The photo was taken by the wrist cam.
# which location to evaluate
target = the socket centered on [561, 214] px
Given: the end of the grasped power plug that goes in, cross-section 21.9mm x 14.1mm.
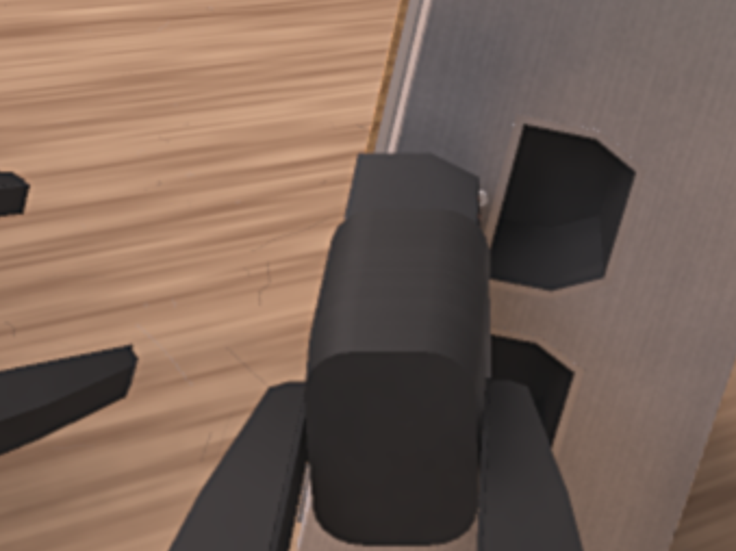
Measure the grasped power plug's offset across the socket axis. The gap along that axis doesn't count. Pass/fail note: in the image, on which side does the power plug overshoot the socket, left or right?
Left

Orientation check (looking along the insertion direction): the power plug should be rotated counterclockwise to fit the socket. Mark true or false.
False

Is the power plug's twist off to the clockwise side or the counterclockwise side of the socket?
counterclockwise

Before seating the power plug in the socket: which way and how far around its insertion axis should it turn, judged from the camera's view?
clockwise 14°
